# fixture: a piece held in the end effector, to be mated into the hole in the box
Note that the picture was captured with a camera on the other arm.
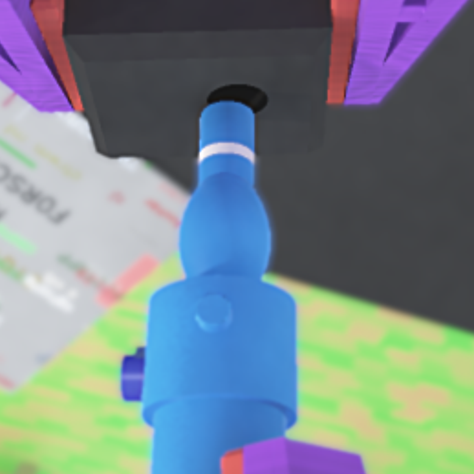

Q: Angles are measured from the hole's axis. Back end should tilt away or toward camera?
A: away

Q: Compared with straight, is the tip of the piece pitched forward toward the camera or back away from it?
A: The tip is pitched back away from the camera.

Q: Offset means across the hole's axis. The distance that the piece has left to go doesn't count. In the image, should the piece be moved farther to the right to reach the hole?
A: Yes

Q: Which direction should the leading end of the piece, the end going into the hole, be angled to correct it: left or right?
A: left
